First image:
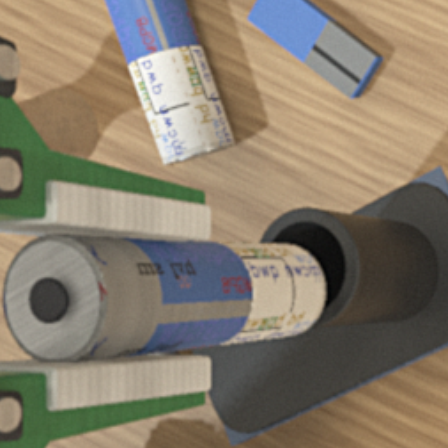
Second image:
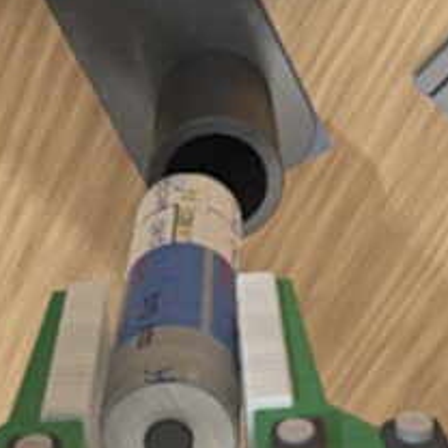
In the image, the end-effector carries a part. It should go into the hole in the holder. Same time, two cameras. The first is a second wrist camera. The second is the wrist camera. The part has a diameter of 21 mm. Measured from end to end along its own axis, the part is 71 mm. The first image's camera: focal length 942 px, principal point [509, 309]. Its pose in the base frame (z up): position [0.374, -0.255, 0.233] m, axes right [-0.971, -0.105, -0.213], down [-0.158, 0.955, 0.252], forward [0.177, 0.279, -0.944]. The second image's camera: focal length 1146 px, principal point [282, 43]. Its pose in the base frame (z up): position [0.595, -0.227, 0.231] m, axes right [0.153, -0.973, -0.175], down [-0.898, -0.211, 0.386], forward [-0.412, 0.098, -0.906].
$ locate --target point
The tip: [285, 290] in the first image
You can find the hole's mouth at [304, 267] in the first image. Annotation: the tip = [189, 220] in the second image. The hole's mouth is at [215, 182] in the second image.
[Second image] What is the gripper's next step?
Move the part 5.3 mm to the right and 2.9 mm toward the viewer. Then push it straight in.
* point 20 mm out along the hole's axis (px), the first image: [257, 265]
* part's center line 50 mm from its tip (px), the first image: [137, 296]
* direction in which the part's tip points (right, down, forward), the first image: [0.31, -0.04, 0.95]
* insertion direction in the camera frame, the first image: [0.32, -0.02, 0.95]
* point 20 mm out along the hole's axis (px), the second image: [215, 223]
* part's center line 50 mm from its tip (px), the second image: [176, 360]
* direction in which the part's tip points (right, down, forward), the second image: [-0.04, -0.30, 0.95]
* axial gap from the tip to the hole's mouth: 12.7 mm
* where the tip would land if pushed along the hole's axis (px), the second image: [190, 194]
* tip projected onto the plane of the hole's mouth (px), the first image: [314, 290]

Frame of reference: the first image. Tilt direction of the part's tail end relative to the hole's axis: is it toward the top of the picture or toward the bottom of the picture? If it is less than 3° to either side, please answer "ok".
ok
